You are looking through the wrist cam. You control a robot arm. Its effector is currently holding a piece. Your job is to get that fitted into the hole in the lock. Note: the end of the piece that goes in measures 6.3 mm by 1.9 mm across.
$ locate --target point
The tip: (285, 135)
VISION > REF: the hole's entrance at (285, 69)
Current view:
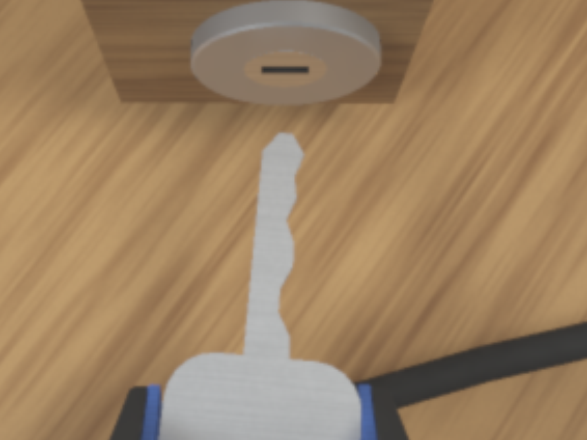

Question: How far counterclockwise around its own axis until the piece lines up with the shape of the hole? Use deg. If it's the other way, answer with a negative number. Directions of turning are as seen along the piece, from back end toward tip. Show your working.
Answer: Across its tip, its midline runs from (279, 135) to (292, 136)
Matched to the hole, that would run from (279, 135) to (292, 136)
So it's rolled about 0°
So: 0

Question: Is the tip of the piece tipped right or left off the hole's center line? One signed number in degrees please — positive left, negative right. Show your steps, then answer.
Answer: Tip at (285, 135)
30 mm back along its center line: (268, 341)
If it were straight, that would be at (287, 342)
The difference has a component of 19.4 px left
At about 7.34 px/mm, that's 19.4 / 7.34 = 2.6 mm
Its back end leans asin(2.6 / 30) = 5° that way, so its tip points right
So: -5
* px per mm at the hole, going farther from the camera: 2.9
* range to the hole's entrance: 12.9 cm
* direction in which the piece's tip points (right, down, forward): [0.09, -0.95, 0.28]

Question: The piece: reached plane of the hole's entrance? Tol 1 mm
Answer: no
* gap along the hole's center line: 9.9 mm
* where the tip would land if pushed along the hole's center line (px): (285, 73)
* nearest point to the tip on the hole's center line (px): (285, 132)
